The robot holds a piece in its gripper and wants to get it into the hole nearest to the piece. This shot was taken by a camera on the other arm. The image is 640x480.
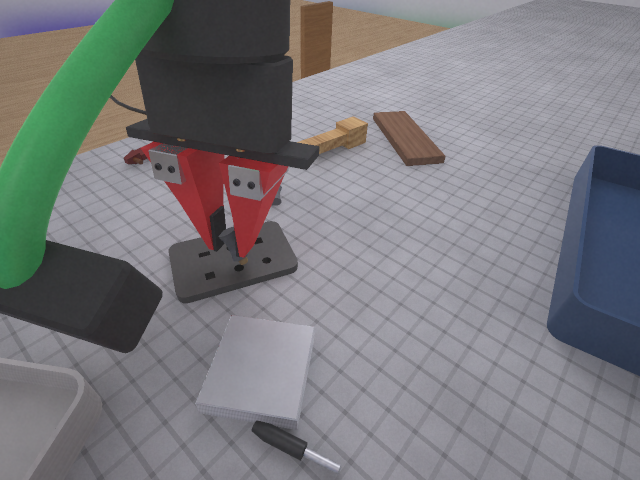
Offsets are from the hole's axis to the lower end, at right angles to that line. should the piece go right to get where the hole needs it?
no

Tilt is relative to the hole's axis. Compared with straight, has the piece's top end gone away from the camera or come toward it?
Away

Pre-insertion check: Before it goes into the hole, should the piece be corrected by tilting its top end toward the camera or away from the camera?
Its top end should be tilted 13° toward the camera.

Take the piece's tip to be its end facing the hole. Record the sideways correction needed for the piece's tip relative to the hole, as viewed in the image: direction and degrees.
Left, 18°

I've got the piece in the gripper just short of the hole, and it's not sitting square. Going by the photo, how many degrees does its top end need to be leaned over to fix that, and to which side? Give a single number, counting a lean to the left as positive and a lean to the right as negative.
-18°

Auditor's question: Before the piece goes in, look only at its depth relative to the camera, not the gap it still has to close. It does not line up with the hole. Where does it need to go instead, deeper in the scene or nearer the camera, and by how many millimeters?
Nearer the camera, 1.9 mm
